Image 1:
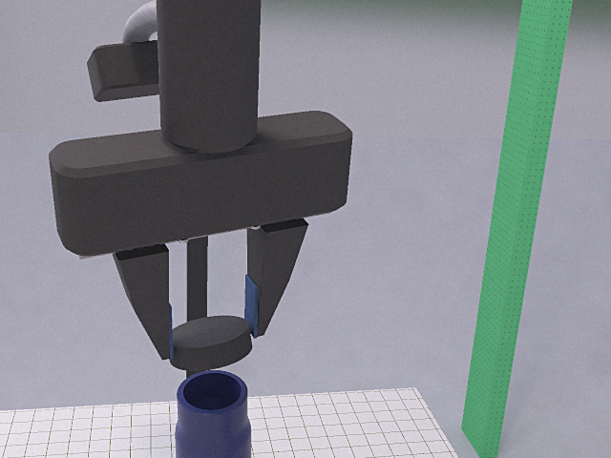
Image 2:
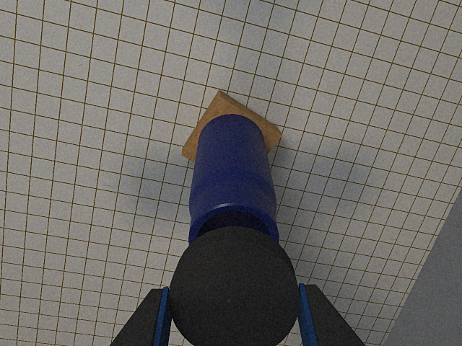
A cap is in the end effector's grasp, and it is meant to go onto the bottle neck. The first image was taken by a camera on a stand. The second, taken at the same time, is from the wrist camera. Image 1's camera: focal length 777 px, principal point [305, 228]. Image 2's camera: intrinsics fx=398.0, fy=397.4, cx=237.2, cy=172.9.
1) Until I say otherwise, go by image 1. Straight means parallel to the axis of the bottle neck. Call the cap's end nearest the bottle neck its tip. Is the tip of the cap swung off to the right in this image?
Yes.

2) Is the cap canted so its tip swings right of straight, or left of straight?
Right

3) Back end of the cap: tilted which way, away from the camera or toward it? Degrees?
Away from the camera, 14°

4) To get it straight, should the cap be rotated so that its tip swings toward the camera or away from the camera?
Away from the camera
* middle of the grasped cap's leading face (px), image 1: [211, 353]
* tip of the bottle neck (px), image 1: [212, 390]
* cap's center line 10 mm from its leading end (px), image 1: [208, 334]
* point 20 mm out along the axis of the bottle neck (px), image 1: [211, 359]
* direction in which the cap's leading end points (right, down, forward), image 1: [0.13, 0.96, 0.24]
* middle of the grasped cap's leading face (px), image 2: [235, 283]
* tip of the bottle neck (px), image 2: [233, 242]
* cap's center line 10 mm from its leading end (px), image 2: [234, 297]
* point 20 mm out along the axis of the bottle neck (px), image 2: [234, 276]
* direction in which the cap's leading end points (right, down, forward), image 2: [0.03, -0.21, 0.98]
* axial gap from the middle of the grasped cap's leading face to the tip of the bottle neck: 24 mm
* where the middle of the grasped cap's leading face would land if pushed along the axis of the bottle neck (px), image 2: [233, 241]
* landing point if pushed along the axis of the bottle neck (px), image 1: [212, 390]

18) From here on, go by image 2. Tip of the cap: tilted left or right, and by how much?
Right by 3°

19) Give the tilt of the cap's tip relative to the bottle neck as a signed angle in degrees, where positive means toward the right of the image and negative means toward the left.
+3°
